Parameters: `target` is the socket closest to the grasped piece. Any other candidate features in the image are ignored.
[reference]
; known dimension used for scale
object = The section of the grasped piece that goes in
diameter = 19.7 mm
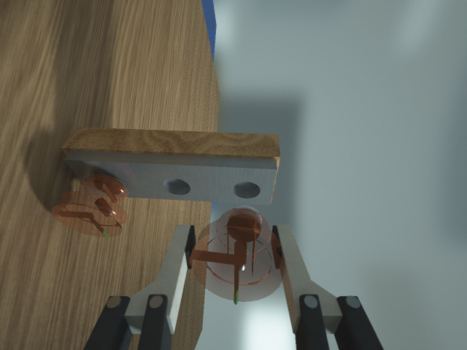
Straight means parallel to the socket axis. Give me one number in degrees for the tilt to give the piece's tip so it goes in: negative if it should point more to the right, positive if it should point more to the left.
+5°

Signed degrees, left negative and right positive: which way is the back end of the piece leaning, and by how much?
-5°

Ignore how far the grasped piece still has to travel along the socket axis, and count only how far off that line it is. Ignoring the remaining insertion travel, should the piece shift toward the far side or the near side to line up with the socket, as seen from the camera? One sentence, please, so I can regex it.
It should shift toward the far side.

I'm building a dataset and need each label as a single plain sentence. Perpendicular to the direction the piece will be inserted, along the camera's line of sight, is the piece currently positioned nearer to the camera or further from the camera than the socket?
It is positioned nearer to the camera.

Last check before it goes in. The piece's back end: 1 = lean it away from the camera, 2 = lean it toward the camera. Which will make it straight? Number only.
1

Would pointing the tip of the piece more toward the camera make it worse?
No

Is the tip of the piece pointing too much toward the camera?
No
